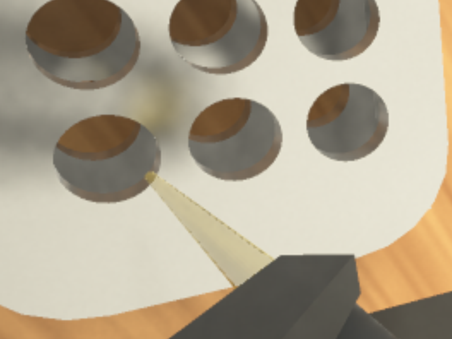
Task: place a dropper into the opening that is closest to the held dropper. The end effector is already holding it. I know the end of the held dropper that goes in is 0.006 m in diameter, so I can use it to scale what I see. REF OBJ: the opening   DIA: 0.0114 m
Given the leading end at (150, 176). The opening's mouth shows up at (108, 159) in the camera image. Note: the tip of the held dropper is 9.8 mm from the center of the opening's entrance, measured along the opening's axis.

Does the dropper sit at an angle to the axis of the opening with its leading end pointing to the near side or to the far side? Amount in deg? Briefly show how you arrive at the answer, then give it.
Leading end at (150, 176)
20 mm back along its center line: (232, 253)
If it were straight, that would be at (179, 236)
The difference has a component of 37.7 px to the far side
At about 8.91 px/mm, that's 37.7 / 8.91 = 4.2 mm
Its back end leans asin(4.2 / 20) = 12° that way, so its leading end points to the near side
=> 12° to the near side

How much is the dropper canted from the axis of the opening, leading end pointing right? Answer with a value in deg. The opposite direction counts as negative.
-11
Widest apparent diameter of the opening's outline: 108 px
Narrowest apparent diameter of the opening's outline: 88 px
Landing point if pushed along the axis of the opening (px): (138, 152)
